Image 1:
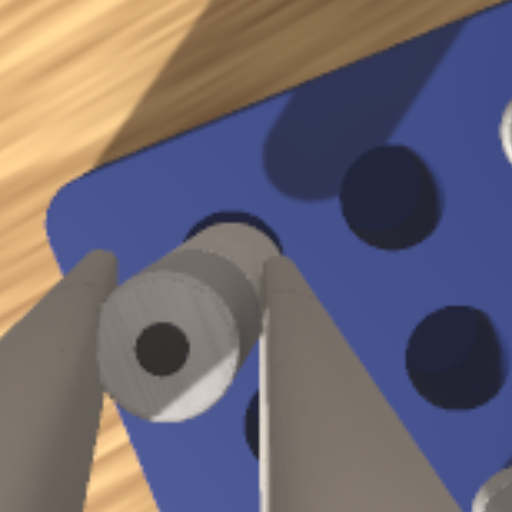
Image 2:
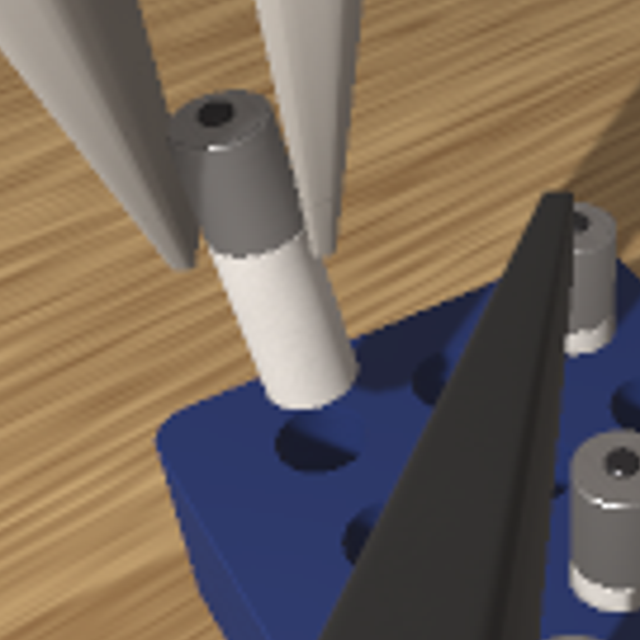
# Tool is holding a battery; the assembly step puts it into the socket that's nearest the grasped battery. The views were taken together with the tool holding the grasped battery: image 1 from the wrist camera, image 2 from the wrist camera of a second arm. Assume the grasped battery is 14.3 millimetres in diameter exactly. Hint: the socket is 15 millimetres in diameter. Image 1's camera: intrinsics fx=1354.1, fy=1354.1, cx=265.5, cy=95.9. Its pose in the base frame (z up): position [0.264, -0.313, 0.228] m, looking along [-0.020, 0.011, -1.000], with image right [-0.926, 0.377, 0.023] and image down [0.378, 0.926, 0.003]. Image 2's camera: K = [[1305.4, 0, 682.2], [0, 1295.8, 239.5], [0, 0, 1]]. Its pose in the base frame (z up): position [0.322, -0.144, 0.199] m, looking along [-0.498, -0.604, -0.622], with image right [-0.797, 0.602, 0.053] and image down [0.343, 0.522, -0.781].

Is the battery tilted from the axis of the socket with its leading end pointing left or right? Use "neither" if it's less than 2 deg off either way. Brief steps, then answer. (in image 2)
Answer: Leading end at [312, 377]
50 mm back along its center line: [217, 117]
If it were straight, that would be at [266, 111]
The difference has a component of 49.4 px left
At about 7.92 px/mm, that's 49.4 / 7.92 = 6.2 mm
Its tail end leans asin(6.2 / 50) = 7° that way, so its leading end points right
Answer: right
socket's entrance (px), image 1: [231, 263]
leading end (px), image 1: [231, 277]
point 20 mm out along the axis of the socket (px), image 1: [231, 283]
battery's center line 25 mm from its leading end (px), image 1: [203, 306]
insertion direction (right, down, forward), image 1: [-0.02, 0.00, 1.00]
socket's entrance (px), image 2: [322, 438]
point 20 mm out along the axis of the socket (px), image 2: [307, 349]
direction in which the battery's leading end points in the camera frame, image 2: [0.07, 0.76, 0.64]
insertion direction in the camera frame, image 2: [-0.05, 0.78, 0.62]
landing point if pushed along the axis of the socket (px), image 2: [323, 438]
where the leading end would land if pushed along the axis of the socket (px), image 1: [232, 263]
